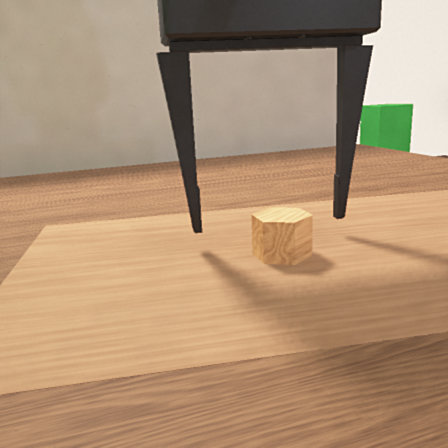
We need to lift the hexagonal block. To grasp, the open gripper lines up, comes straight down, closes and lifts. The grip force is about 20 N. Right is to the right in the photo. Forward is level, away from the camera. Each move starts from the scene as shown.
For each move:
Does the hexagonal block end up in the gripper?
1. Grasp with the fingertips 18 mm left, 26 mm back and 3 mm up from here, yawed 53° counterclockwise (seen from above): No
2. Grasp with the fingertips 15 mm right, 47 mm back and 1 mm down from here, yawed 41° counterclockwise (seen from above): No
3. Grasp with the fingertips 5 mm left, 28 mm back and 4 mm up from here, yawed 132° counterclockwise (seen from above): Yes
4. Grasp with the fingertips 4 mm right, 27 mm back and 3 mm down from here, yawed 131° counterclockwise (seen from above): Yes
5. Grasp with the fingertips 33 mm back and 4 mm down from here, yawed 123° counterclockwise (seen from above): Yes
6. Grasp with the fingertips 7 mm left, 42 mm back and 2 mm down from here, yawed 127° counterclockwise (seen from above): No
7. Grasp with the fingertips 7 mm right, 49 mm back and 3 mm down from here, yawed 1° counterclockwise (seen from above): No
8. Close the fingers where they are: No
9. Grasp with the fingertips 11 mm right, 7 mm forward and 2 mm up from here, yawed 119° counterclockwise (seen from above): No
